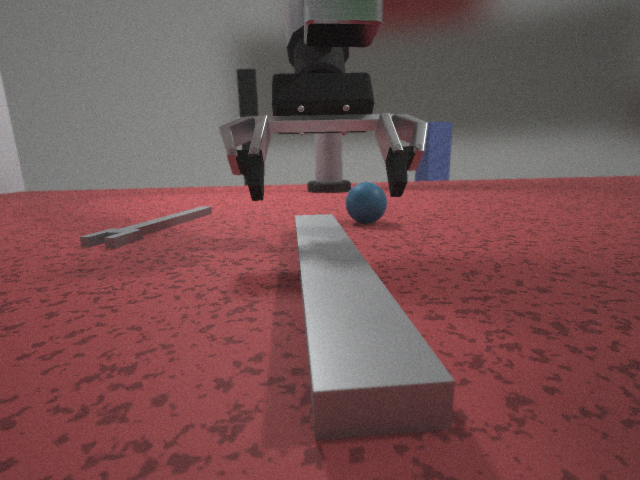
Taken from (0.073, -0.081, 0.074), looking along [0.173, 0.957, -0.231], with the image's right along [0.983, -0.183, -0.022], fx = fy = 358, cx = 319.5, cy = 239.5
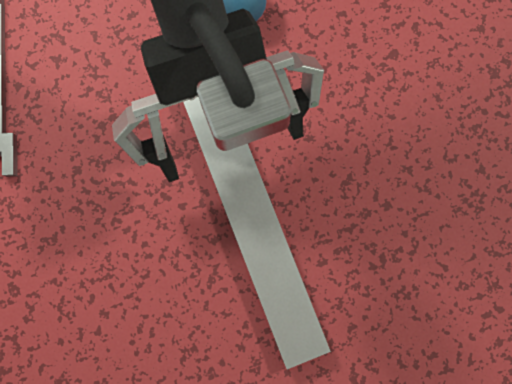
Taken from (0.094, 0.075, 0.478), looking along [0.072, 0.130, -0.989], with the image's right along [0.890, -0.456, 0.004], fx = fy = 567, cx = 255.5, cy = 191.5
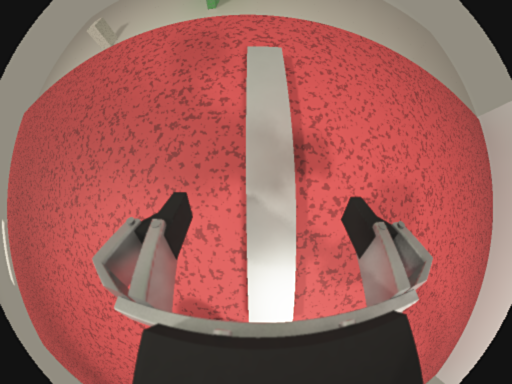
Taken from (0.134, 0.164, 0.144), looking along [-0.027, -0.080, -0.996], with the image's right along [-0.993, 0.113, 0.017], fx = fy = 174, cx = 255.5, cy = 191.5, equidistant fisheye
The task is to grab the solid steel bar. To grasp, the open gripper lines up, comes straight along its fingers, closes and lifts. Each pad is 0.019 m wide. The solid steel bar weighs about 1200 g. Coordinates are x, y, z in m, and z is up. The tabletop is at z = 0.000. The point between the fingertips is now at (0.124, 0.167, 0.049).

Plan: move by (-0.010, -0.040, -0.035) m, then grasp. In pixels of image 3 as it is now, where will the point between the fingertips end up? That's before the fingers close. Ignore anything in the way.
(272, 155)

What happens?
It's held firmly, and lifts cleanly.

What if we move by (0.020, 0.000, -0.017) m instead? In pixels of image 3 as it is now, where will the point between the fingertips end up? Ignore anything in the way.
(237, 211)

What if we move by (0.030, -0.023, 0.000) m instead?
(213, 173)

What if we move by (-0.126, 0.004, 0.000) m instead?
(418, 191)

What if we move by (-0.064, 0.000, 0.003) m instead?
(369, 194)

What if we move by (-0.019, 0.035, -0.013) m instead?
(303, 257)

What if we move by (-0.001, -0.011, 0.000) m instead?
(270, 189)

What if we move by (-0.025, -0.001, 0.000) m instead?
(313, 202)

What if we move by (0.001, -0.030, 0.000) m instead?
(263, 156)
